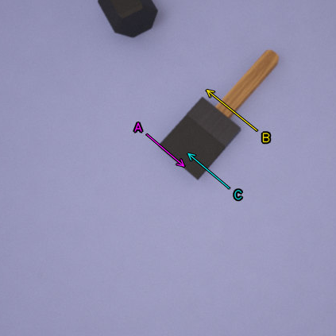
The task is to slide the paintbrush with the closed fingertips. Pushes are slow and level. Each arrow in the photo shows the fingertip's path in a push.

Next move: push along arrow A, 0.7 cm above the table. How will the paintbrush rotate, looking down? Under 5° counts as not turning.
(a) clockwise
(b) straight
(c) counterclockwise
c
